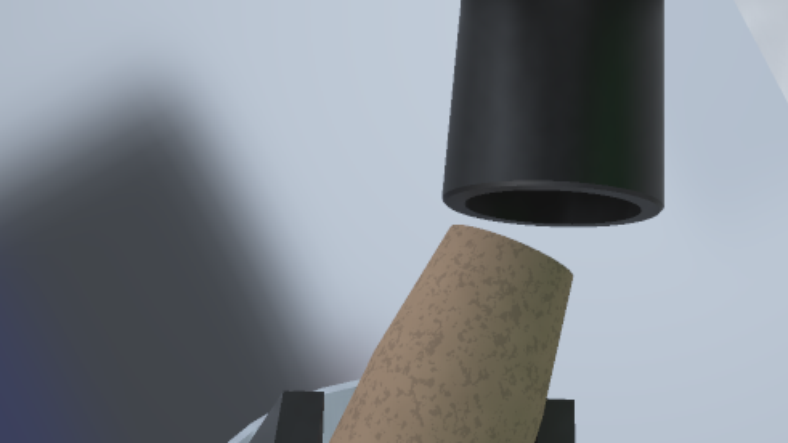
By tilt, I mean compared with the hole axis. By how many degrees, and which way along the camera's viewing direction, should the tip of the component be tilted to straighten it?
3° toward the camera
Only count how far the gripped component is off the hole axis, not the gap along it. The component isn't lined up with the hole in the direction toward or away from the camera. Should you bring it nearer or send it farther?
Nearer
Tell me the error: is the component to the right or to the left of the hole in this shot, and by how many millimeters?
To the left, 4 millimeters
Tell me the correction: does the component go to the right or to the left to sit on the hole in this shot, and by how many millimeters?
To the right, 4 millimeters
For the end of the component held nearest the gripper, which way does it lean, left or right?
left
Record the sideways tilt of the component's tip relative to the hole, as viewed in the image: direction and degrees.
Right, 19°
